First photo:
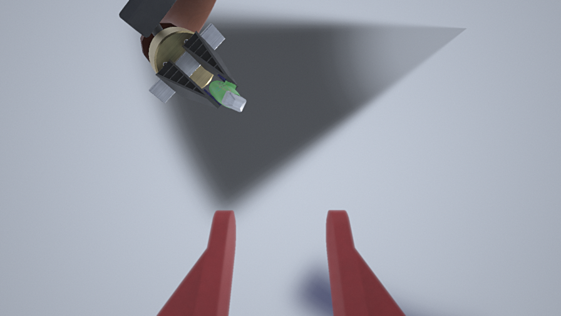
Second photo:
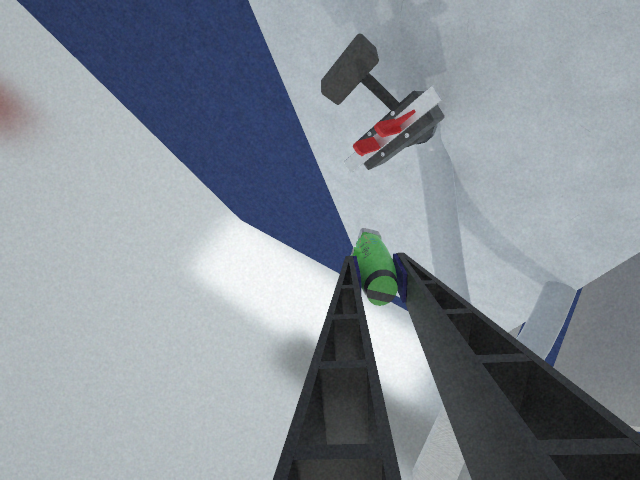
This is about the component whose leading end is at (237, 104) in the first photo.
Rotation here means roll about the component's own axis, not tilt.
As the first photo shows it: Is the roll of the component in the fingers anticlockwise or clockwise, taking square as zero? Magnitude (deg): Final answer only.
anticlockwise, 18°

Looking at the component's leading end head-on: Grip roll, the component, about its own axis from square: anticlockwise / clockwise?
anticlockwise

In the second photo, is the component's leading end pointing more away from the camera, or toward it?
away

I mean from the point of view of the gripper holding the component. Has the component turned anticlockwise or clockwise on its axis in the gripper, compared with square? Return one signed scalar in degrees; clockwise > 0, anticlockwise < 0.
18

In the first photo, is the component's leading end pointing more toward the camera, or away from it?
toward

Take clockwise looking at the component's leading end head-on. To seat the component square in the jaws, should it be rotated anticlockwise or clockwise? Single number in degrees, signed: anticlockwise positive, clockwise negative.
-18
